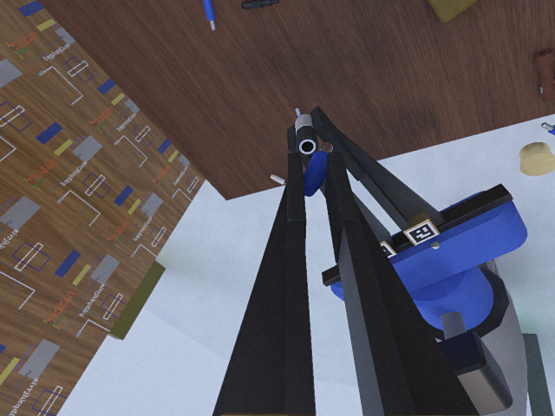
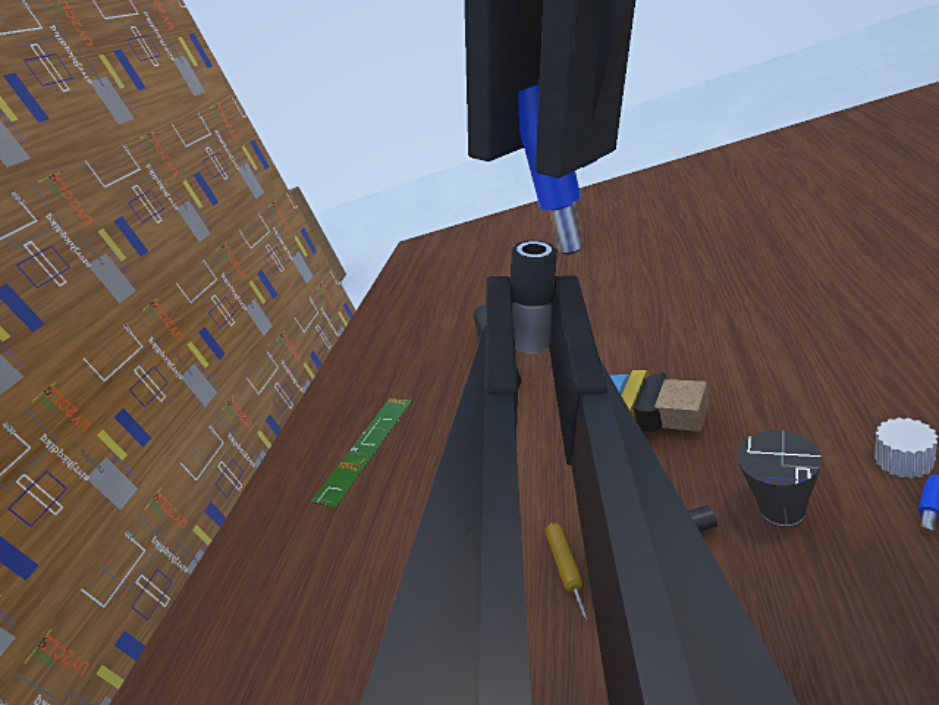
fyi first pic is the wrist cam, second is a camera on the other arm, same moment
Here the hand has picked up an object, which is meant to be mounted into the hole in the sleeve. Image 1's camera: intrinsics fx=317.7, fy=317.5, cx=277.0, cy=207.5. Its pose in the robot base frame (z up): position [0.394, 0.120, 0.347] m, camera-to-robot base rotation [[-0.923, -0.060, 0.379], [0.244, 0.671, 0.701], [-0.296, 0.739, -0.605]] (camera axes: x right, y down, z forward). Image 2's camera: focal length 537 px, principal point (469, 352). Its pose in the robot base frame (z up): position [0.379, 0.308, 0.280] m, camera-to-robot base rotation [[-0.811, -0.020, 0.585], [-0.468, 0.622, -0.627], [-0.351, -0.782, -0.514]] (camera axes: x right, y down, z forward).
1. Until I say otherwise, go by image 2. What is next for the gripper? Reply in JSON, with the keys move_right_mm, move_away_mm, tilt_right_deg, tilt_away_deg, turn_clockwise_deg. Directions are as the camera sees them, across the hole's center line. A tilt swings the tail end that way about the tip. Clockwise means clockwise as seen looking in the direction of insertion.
{"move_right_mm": -8.4, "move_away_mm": 4.0, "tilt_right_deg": 18, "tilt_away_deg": -7, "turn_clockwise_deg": 0}
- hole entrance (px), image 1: (307, 146)
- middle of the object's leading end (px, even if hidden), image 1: (327, 146)
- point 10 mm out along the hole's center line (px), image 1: (308, 157)
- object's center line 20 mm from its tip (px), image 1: (316, 171)
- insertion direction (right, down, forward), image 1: [0.02, -0.64, 0.77]
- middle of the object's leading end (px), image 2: (572, 251)
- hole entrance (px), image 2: (534, 249)
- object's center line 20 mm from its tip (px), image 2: (549, 158)
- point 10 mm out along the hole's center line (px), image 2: (536, 206)
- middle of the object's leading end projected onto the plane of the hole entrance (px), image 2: (571, 258)
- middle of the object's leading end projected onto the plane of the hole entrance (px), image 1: (327, 144)
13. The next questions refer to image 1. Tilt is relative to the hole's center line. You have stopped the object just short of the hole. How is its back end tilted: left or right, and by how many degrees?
Left, 19°
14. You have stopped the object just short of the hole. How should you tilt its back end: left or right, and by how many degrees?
Right, 19°
